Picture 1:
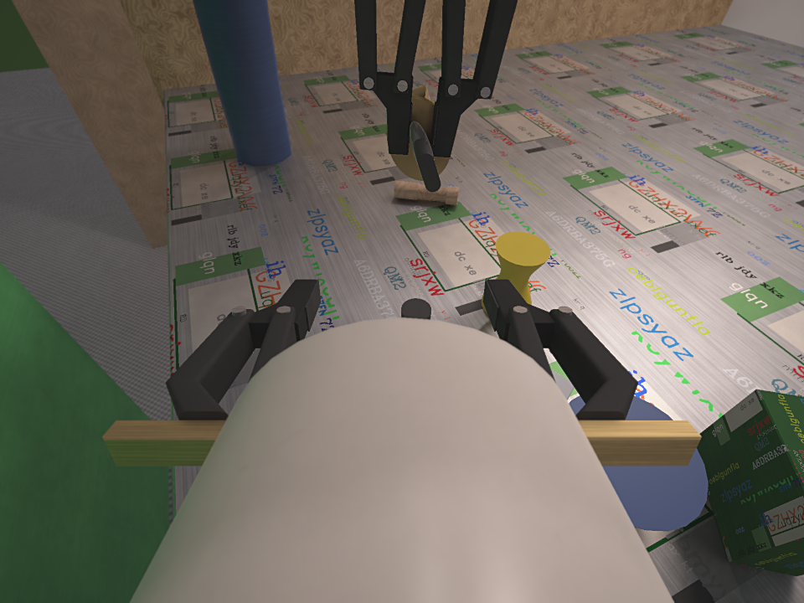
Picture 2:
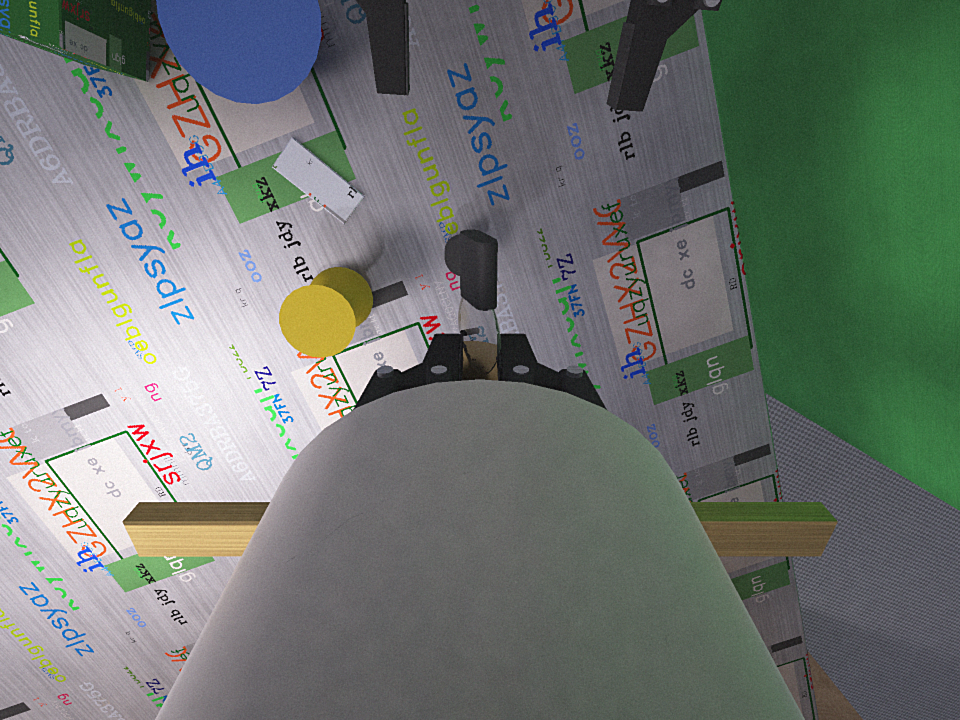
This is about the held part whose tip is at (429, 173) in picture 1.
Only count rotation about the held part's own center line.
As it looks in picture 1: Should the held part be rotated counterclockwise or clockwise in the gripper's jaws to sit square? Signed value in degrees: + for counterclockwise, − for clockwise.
-24
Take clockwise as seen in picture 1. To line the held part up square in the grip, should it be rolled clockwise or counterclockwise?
clockwise
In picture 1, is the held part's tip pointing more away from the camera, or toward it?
toward
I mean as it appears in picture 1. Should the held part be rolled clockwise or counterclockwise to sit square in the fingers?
clockwise
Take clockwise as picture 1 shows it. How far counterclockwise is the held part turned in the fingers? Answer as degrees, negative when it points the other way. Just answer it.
24
